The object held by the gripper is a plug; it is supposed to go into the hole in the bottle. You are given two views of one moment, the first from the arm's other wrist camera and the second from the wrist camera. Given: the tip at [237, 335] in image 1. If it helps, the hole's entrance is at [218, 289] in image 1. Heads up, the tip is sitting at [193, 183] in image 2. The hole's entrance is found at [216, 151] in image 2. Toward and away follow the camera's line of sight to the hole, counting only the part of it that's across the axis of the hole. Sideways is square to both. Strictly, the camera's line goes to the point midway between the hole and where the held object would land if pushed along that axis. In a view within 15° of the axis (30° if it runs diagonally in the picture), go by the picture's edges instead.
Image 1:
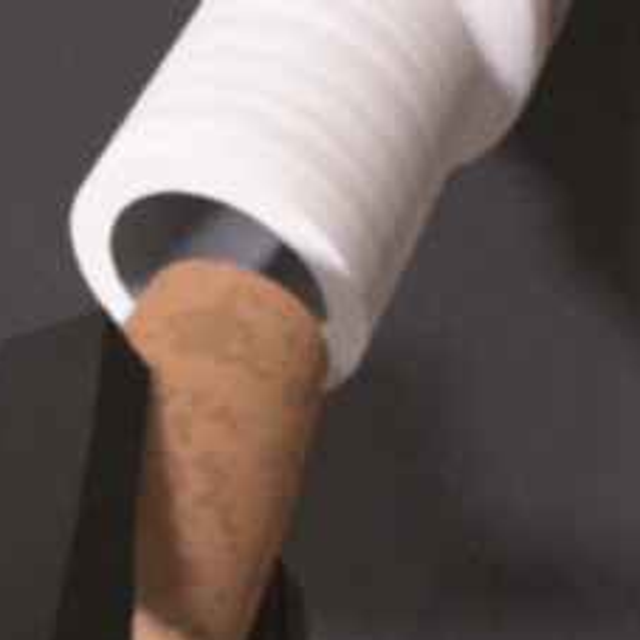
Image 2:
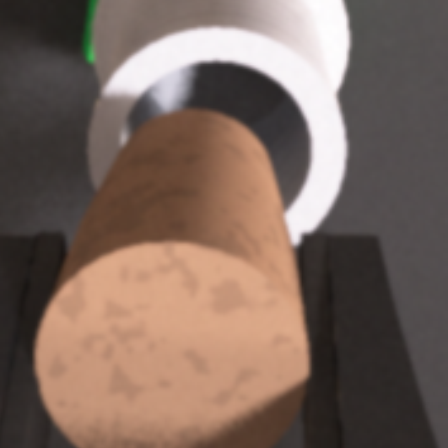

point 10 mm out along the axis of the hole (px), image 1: [167, 380]
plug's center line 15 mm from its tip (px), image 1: [168, 482]
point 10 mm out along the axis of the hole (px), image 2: [215, 196]
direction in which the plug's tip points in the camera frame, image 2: [0.02, -0.24, 0.97]
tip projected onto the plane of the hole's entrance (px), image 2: [194, 171]
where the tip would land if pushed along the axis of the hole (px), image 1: [251, 309]
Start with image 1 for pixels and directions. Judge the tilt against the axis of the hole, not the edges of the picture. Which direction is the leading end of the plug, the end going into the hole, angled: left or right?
left
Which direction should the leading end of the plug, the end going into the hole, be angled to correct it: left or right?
right
